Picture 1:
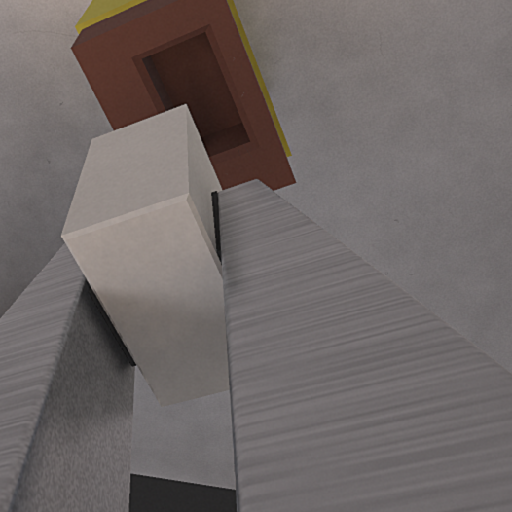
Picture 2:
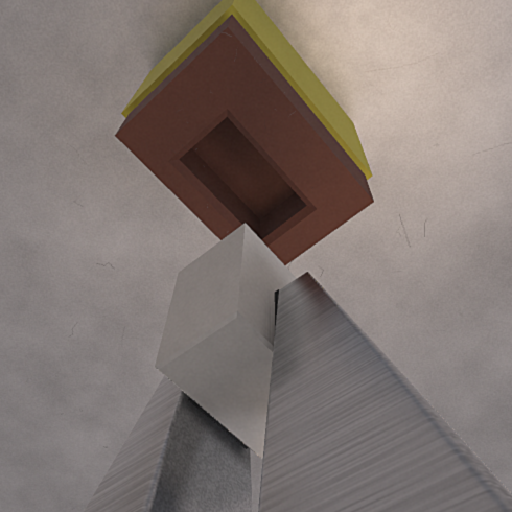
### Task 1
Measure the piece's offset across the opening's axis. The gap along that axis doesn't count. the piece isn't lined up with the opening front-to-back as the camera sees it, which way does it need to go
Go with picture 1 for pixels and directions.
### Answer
back, away from the camera
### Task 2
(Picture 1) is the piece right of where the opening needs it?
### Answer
no
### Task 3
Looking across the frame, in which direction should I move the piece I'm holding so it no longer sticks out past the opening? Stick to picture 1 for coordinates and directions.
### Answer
To the right.
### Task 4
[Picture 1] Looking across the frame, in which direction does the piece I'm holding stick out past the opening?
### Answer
To the left.
